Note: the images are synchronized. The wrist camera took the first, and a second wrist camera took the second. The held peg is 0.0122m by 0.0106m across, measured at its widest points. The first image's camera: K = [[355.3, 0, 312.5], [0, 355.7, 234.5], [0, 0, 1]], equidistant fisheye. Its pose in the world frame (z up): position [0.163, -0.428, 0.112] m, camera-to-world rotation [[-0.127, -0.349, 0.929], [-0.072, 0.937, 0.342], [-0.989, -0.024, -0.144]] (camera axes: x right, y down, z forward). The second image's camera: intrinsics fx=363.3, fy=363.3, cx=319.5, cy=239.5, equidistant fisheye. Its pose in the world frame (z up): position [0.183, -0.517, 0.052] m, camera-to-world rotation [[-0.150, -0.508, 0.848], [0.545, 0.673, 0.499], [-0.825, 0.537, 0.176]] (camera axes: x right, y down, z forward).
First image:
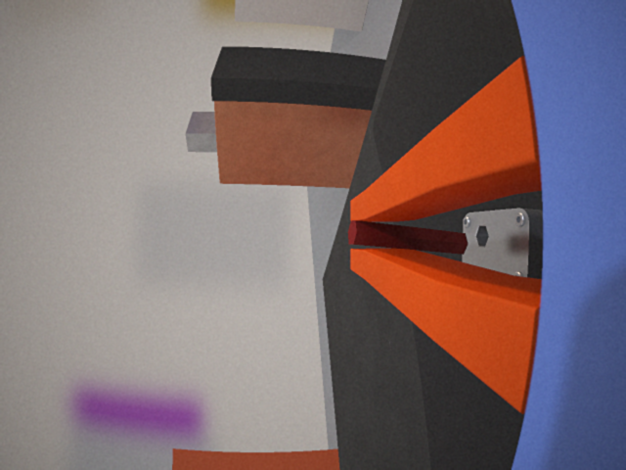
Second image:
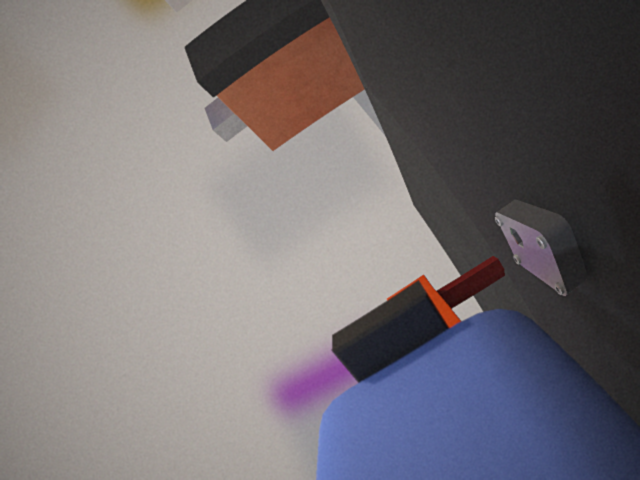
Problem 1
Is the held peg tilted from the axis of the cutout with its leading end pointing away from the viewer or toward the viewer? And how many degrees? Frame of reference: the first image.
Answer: Away, 4°
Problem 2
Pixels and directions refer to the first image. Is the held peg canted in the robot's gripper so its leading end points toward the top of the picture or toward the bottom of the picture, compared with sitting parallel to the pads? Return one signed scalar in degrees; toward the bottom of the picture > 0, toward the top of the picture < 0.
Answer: 5
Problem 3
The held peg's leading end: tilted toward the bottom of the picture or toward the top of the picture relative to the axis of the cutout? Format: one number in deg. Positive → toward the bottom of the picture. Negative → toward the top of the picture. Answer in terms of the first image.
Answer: 4
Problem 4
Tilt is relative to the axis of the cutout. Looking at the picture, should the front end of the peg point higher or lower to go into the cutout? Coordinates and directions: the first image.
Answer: higher
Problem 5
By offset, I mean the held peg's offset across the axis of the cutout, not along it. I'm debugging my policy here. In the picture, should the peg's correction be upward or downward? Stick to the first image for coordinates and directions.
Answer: Upward
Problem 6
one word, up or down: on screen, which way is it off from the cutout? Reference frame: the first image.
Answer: down
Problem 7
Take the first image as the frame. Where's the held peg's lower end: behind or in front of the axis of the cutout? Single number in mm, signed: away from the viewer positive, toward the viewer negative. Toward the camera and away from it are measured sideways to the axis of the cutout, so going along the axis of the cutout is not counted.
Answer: -6.7
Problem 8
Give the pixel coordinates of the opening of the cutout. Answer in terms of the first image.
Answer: x=481, y=236
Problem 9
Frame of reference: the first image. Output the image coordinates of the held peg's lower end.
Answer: x=461, y=243
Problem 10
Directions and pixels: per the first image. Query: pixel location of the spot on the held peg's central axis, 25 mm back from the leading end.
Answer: x=419, y=239
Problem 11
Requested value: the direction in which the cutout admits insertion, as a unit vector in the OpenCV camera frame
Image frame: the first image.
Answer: [0.99, 0.02, 0.14]
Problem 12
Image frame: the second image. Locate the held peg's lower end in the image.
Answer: x=499, y=265
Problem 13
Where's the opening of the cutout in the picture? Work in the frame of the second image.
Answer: x=516, y=237
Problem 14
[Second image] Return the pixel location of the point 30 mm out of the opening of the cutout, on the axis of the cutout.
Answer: x=472, y=268
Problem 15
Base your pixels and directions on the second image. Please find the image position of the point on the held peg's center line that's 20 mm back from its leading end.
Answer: x=467, y=285
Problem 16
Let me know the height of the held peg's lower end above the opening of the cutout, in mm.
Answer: 17.7 mm
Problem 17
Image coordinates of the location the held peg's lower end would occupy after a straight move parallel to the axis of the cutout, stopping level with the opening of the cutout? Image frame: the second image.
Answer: x=525, y=247
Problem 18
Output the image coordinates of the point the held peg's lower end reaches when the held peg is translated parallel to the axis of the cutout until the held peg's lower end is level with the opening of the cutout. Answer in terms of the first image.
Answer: x=488, y=244
